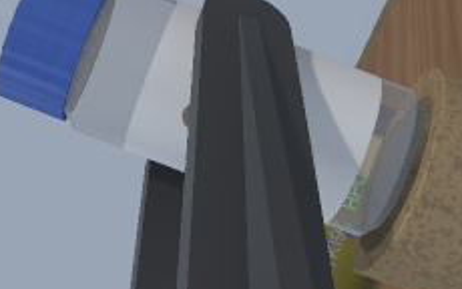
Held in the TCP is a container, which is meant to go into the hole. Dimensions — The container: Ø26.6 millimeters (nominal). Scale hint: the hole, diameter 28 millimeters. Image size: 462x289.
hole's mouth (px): (395,169)
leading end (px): (394,166)
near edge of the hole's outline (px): (414,176)
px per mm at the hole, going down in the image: 5.8
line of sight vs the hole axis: 76°
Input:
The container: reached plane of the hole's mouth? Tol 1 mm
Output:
yes
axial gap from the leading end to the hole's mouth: 0.2 mm
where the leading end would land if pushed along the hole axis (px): (395,166)
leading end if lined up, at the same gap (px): (394,169)
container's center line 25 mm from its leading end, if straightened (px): (259,115)
